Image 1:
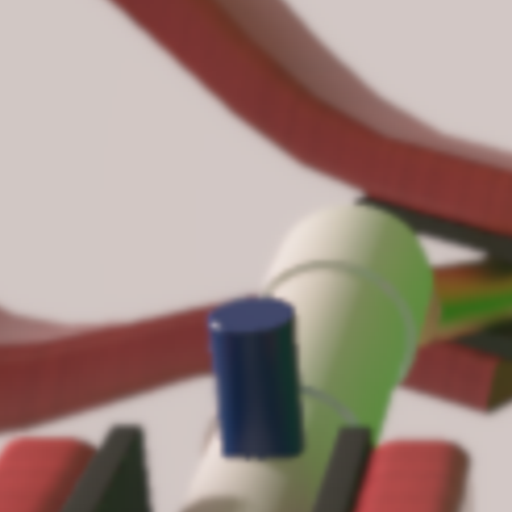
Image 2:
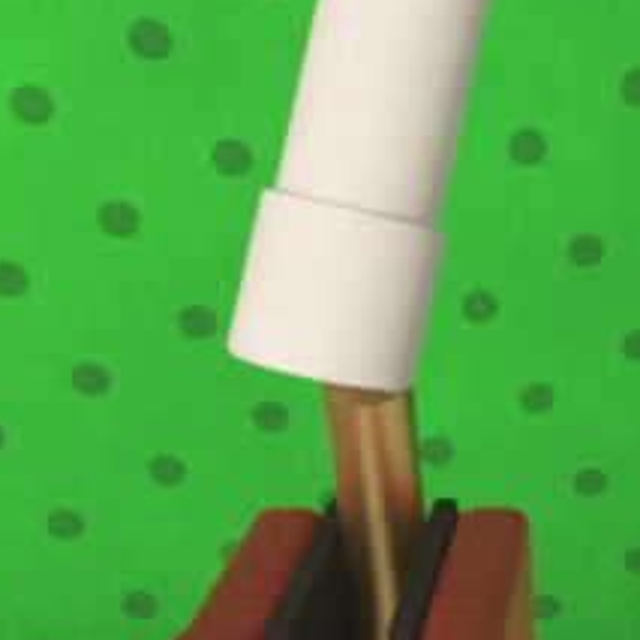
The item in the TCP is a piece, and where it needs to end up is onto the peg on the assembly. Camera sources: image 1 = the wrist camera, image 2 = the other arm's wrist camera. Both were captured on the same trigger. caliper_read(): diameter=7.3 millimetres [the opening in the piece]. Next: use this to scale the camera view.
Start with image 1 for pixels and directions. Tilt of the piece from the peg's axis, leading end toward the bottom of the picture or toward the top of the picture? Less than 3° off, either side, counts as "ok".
Up
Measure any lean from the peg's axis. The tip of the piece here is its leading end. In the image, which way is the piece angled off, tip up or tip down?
Tip up
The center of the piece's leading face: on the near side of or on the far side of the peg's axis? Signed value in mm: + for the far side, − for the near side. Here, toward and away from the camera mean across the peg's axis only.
2.3
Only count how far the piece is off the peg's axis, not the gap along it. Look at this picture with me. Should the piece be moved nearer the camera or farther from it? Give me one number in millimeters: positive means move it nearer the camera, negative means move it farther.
+2.3 mm
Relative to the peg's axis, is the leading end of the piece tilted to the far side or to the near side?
Far side
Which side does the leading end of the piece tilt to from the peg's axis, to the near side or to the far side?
Far side
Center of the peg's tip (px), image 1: [406, 309]
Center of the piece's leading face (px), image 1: [355, 275]
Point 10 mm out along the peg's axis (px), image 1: [340, 322]
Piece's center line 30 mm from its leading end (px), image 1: [287, 456]
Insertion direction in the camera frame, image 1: [0.37, -0.06, 0.93]
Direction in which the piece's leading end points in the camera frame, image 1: [-0.03, -0.38, 0.92]
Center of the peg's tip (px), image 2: [367, 382]
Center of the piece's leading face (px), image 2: [320, 369]
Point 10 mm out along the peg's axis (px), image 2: [353, 262]
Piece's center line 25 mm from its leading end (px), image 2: [399, 26]
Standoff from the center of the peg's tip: 3.2 mm
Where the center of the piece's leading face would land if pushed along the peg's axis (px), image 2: [325, 407]
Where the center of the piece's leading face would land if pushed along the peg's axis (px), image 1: [376, 272]
